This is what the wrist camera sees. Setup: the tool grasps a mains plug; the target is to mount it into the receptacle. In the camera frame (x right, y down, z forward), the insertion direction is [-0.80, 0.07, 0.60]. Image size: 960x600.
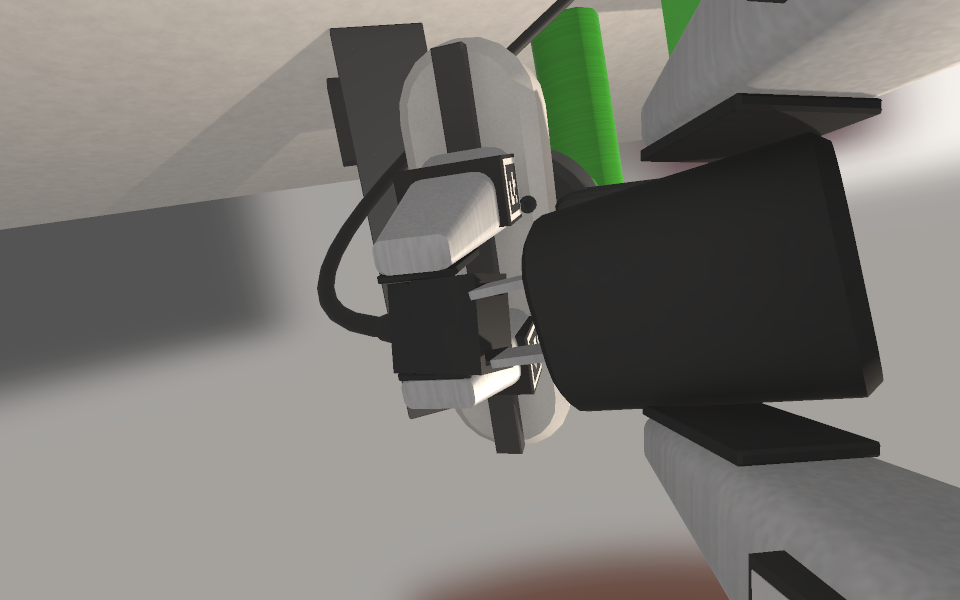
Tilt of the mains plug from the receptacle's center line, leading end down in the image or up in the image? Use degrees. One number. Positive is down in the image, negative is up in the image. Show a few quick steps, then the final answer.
Leading end at [488, 325]
50 mm back along its center line: [816, 266]
If it were straight, that would be at [822, 308]
The difference has a component of 42.6 px up in the image
At about 8.2 px/mm, that's 42.6 / 8.2 = 5.2 mm
Its back end leans asin(5.2 / 50) = 6° that way, so its leading end points down in the image
Answer: 6
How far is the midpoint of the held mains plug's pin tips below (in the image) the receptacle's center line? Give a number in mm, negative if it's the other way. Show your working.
Leading end at [488, 325], receptacle at [494, 322]
Gap along the axis ≈ 0.9 mm
Pushed straight in, it lands at [484, 325]
Its miss has a component of 2.9 px down in the image
Scale that way ≈ 5.44 px/mm
Offset = 2.9 / 5.44 = 0.5 mm
Answer: 0.5
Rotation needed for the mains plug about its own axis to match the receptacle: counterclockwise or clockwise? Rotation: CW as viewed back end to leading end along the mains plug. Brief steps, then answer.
Across its leading end, its midline runs from [476, 287] to [499, 362]
Matched to the receptacle, that would run from [481, 286] to [494, 364]
So it's rolled about 14° counterclockwise
Answer: Clockwise
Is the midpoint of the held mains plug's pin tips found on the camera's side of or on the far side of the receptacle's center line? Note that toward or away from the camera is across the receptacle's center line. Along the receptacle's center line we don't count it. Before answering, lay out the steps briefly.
Leading end at [488, 325], receptacle at [494, 322]
Gap along the axis ≈ 0.9 mm
Pushed straight in, it lands at [484, 325]
Its miss has a component of 10.7 px towards the camera
Scale that way ≈ 3.18 px/mm
Offset = 10.7 / 3.18 = 3.4 mm
Answer: Camera's side
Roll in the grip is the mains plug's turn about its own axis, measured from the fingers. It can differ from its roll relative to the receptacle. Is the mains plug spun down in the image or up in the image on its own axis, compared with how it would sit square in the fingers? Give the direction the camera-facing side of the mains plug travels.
Down
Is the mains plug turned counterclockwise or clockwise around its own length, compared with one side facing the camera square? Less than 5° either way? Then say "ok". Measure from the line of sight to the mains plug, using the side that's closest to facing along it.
Counterclockwise
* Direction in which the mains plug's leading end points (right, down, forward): [-0.80, 0.17, 0.58]
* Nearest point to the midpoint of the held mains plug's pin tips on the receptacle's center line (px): [498, 321]
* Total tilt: 6°
